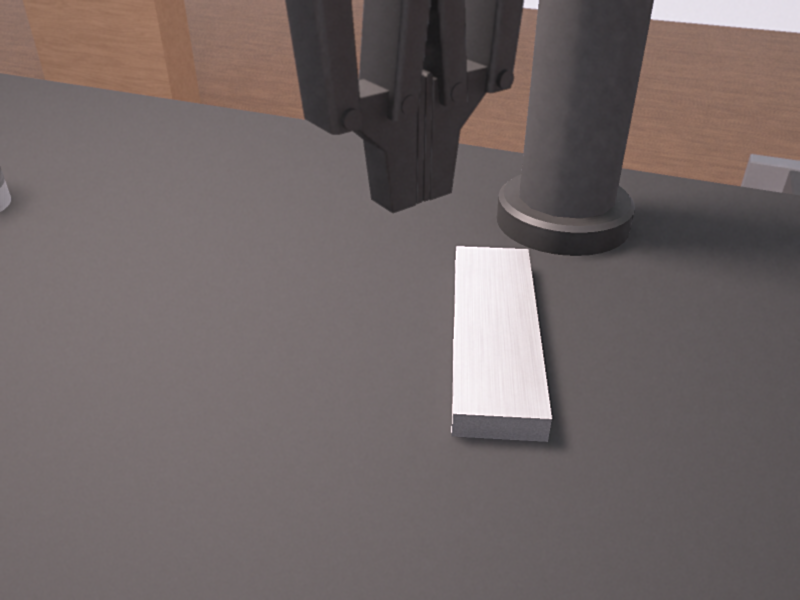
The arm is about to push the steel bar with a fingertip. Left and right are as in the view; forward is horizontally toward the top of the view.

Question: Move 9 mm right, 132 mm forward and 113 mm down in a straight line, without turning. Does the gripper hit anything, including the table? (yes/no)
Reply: no
